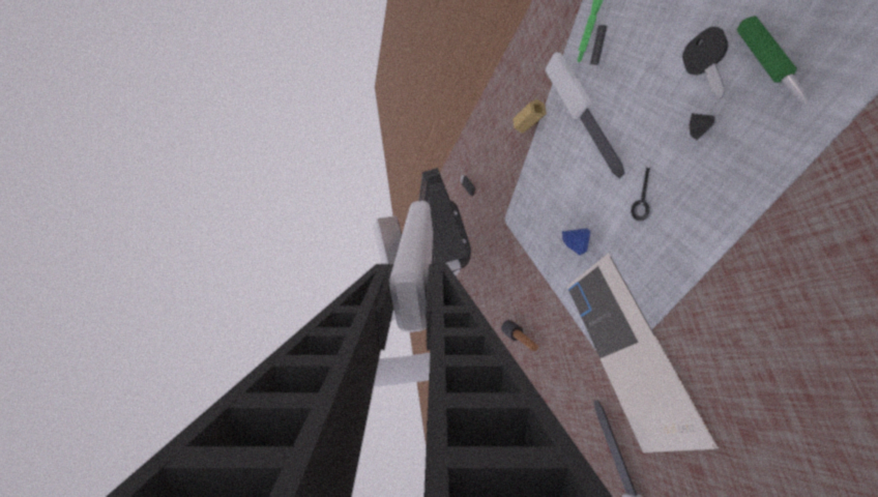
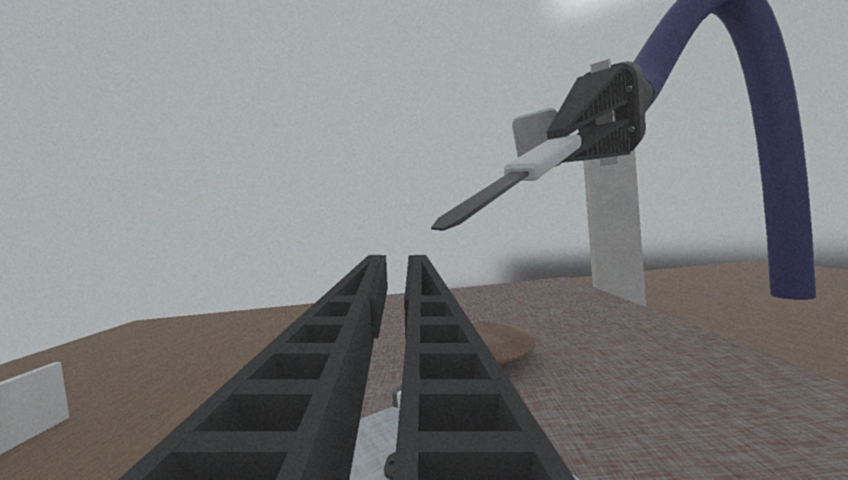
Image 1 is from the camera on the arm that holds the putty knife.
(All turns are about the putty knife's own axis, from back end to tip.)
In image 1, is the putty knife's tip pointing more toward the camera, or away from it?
away

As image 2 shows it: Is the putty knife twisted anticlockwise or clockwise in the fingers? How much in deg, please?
clockwise, 6°

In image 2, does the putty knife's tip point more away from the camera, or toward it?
toward
